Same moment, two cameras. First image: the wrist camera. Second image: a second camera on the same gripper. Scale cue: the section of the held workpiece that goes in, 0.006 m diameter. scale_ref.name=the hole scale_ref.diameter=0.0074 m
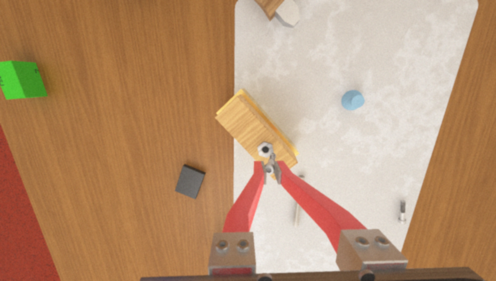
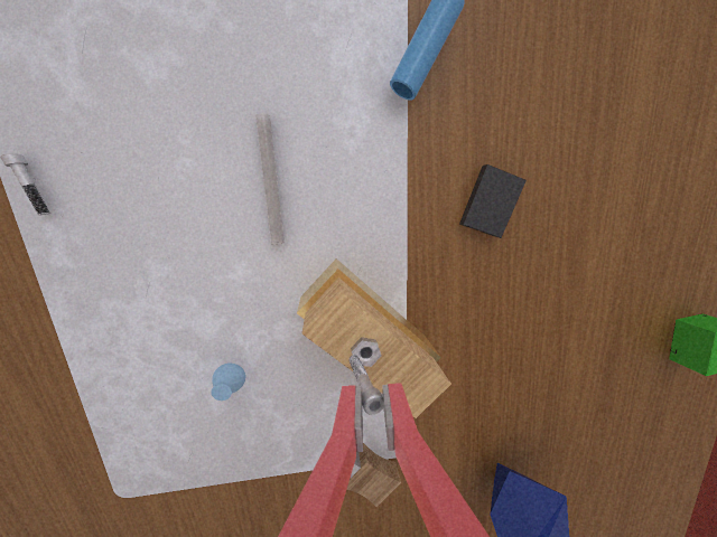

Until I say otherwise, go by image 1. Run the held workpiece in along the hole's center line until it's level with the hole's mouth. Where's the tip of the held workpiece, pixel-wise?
(272, 152)
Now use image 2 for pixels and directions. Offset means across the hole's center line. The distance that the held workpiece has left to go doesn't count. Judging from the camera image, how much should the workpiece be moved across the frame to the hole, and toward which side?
7.4 mm toward the right
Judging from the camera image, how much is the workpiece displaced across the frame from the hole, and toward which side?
7.4 mm toward the left
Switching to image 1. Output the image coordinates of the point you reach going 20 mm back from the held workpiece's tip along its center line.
(270, 163)
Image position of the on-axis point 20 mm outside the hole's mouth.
(265, 156)
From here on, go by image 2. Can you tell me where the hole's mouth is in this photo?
(366, 354)
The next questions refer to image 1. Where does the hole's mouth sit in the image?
(265, 150)
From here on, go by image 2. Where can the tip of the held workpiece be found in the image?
(354, 358)
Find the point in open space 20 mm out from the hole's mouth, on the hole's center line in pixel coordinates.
(372, 376)
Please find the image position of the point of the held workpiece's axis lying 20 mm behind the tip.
(364, 382)
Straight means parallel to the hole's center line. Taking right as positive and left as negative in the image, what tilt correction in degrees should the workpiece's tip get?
8°
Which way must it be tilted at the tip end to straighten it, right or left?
right
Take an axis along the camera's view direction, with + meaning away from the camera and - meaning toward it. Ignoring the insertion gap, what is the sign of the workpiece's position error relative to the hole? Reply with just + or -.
-
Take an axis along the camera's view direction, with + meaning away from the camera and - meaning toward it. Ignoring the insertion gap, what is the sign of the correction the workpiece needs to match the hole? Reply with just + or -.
+
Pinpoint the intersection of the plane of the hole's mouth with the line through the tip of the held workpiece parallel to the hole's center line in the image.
(352, 351)
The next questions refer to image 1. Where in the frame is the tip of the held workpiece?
(273, 155)
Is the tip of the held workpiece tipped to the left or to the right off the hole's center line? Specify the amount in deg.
Right, 8°
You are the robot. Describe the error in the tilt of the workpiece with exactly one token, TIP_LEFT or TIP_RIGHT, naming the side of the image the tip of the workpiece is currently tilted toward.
TIP_RIGHT
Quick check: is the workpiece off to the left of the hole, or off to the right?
It's off to the right.
